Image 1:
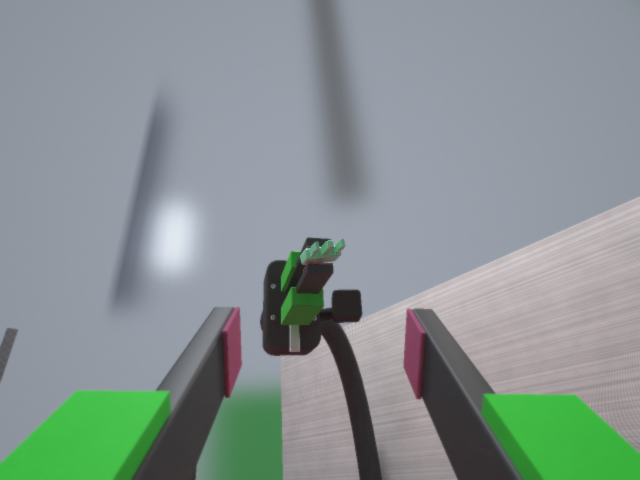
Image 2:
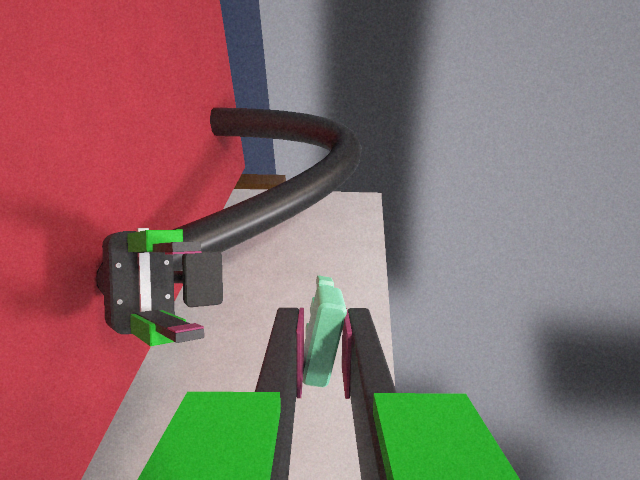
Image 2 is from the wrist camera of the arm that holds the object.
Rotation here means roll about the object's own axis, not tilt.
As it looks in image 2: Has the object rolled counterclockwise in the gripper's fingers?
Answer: No

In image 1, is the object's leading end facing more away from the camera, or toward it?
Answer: Toward

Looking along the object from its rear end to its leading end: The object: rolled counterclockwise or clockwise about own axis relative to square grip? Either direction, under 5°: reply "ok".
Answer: Clockwise

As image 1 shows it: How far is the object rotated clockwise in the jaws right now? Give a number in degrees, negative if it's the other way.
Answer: -11
